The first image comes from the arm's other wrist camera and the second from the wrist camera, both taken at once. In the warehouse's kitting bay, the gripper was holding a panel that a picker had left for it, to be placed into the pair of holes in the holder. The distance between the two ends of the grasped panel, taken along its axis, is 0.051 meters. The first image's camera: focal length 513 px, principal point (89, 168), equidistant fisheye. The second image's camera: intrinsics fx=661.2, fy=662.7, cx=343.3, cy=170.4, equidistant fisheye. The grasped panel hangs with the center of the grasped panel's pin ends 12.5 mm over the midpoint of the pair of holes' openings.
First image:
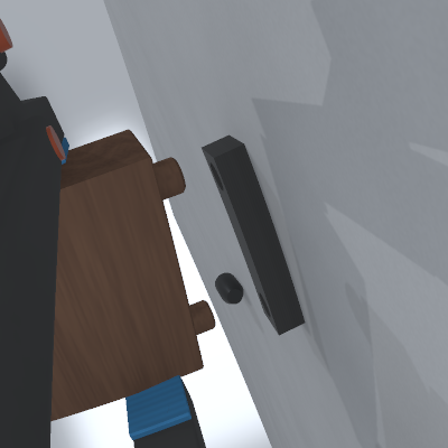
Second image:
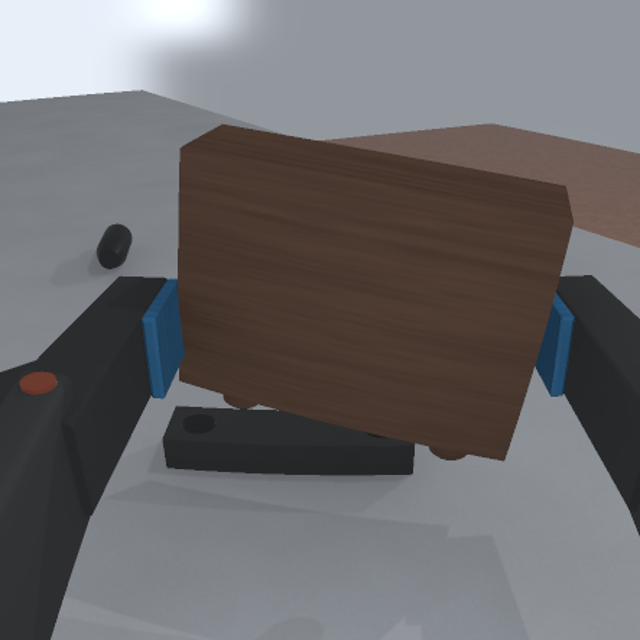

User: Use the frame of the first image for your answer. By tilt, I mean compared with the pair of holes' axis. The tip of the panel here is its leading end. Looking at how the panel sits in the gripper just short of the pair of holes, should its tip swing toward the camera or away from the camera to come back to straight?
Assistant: Its tip should swing 8° toward the camera.

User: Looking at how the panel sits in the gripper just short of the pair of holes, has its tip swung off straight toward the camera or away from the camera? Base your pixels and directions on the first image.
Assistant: Its tip has swung 8° away from the camera.

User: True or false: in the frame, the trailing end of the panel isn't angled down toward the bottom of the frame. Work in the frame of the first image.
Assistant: True

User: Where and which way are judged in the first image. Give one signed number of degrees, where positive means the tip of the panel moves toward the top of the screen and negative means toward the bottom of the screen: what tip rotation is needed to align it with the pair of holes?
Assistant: 3

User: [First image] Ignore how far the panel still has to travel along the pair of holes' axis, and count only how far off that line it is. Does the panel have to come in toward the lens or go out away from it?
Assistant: out

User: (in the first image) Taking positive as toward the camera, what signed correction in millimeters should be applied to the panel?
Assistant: -20.4 mm

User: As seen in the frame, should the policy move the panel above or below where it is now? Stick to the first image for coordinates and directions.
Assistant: Below

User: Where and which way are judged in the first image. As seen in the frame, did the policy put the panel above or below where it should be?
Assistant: Above

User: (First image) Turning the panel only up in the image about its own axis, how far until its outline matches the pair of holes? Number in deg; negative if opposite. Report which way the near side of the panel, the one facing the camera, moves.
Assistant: 14

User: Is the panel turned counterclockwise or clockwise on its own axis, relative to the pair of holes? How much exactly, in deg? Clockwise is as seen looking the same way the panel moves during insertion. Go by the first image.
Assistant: 14 deg clockwise

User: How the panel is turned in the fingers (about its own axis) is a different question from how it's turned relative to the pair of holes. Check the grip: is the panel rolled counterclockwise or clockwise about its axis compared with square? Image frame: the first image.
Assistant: Clockwise
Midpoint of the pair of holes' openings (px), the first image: (243, 244)
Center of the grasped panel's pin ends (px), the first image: (197, 250)
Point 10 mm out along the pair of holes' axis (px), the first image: (208, 260)
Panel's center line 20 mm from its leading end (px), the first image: (112, 282)
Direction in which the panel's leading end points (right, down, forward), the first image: [0.94, -0.33, 0.04]
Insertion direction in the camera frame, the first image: [0.91, -0.41, -0.09]
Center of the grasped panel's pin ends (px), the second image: (342, 425)
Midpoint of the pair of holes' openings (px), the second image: (288, 427)
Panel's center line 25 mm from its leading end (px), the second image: (358, 313)
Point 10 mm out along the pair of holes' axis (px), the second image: (287, 389)
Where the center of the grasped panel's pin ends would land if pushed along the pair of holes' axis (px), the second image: (342, 475)
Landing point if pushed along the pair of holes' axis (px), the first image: (247, 227)

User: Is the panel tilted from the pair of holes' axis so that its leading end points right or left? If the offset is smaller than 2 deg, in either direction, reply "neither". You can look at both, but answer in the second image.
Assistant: Left
